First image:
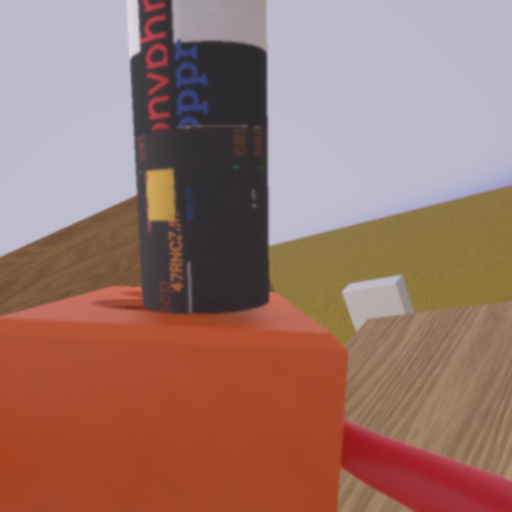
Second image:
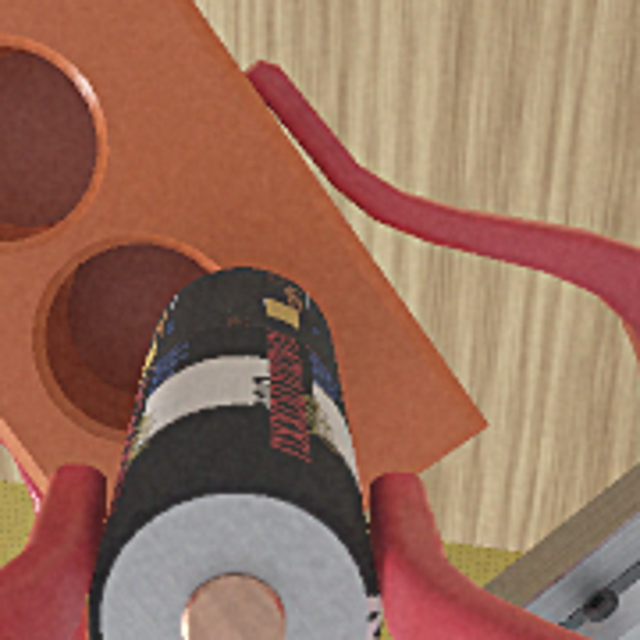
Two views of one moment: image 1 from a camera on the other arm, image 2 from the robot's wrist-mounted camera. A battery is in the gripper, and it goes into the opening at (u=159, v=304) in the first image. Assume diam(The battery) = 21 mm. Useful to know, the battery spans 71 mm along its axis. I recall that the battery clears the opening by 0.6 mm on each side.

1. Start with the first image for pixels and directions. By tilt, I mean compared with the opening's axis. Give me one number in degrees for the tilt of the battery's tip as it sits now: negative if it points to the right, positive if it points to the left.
-4°
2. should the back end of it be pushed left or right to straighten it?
right
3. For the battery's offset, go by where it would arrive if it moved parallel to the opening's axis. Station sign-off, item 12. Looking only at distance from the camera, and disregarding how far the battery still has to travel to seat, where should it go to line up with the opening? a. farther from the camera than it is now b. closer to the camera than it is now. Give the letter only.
a
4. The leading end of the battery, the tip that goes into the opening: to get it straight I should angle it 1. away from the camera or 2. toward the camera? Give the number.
2
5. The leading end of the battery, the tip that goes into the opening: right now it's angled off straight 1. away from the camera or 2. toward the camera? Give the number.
1
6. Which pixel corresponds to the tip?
(205, 303)
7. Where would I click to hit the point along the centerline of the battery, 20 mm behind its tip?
(202, 180)
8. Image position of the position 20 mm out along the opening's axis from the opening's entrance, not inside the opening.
(163, 192)
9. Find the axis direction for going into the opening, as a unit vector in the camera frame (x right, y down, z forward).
[-0.04, 0.99, 0.11]
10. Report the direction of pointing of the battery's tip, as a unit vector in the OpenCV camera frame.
[0.04, 0.98, 0.20]
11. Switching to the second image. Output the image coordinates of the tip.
(242, 355)
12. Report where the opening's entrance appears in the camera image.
(140, 340)
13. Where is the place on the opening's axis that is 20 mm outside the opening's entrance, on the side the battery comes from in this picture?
(127, 369)
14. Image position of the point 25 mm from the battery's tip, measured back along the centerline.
(240, 423)
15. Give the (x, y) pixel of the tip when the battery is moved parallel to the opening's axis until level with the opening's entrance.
(242, 354)
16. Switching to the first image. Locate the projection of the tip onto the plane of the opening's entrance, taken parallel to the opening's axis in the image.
(205, 311)
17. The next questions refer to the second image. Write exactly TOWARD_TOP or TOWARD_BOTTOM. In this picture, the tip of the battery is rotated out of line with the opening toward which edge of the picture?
TOWARD_TOP
